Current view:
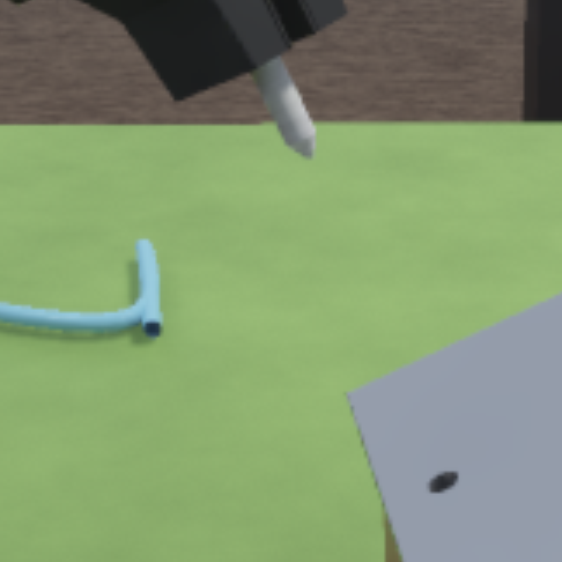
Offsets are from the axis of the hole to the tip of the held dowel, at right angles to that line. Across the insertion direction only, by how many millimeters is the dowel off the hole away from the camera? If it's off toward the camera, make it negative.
+3.4 mm

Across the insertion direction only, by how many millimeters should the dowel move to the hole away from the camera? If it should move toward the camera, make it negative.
-3.4 mm

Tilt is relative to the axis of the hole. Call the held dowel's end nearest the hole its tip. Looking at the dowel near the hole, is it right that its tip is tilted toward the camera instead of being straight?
Yes

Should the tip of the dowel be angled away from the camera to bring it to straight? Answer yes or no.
yes

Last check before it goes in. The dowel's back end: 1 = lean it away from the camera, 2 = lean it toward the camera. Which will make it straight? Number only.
2

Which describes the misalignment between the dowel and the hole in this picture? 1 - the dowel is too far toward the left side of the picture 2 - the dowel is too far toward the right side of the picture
2

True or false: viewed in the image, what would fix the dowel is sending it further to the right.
False

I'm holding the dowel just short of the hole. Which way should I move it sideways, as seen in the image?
Left.
